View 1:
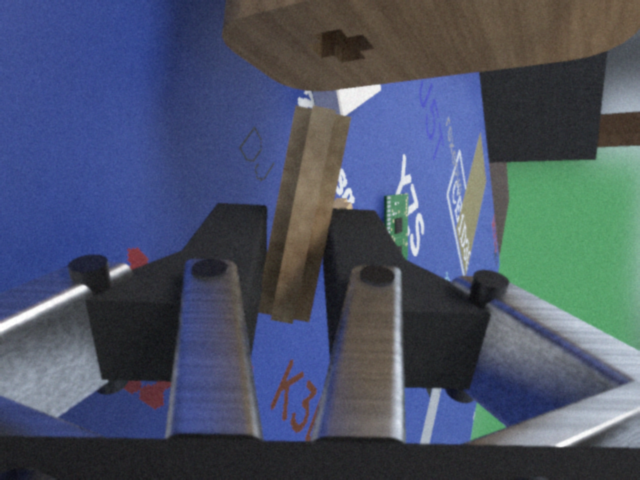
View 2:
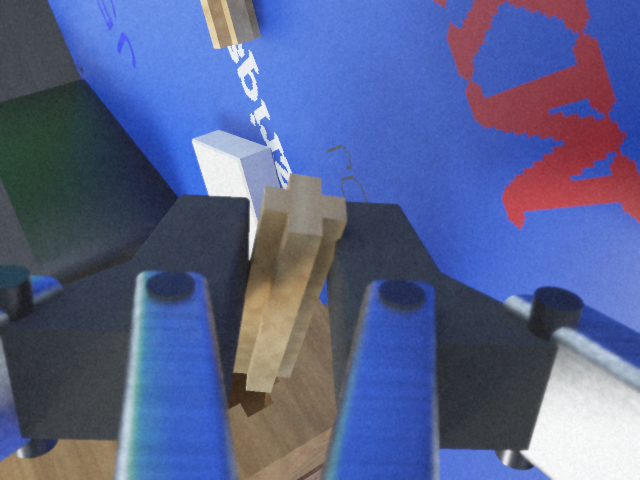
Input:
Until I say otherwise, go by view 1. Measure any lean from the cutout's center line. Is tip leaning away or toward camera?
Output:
toward

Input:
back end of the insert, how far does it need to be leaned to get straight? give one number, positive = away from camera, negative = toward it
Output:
-8°

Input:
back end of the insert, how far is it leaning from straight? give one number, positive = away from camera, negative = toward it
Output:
+8°

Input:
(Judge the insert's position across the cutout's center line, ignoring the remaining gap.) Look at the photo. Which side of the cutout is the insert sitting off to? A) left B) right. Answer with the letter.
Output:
A

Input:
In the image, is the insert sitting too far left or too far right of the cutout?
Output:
Left

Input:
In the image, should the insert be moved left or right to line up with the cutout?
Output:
Right

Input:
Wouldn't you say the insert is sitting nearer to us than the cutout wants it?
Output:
Yes

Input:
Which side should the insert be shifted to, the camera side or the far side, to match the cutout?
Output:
The far side, 1.6 mm.

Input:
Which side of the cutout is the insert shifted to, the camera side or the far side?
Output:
The camera side, 1.6 mm.

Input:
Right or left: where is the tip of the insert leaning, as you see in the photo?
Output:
right

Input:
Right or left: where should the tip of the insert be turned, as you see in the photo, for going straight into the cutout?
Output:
left
